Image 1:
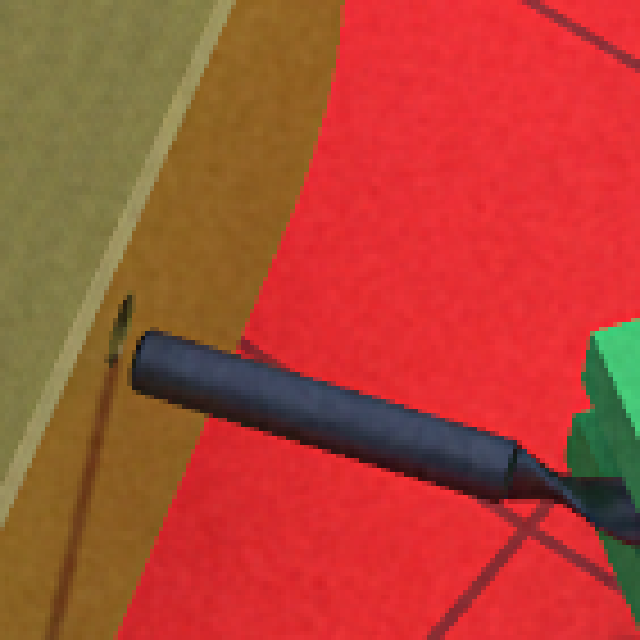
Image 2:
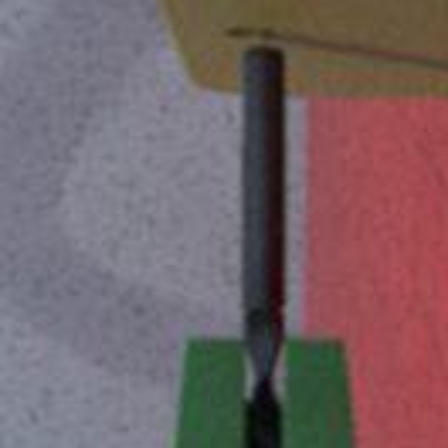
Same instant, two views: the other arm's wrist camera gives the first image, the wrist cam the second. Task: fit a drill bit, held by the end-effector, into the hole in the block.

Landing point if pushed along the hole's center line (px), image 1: (116, 352)
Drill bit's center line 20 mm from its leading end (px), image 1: (438, 451)
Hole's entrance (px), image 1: (120, 329)
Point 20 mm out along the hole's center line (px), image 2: (249, 243)
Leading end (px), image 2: (263, 49)
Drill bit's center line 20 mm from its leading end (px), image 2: (263, 259)
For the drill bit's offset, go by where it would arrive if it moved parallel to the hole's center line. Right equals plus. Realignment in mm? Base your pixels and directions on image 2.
-1.3 mm
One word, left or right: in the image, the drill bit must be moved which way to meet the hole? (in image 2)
left
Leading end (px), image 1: (137, 358)
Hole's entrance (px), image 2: (250, 33)
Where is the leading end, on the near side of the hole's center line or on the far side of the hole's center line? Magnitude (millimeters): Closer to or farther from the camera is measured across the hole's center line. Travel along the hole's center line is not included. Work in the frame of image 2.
0.9 mm to the far side
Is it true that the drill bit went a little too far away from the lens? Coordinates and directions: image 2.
Yes
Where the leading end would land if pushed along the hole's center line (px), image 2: (263, 35)
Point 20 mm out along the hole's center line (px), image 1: (422, 421)
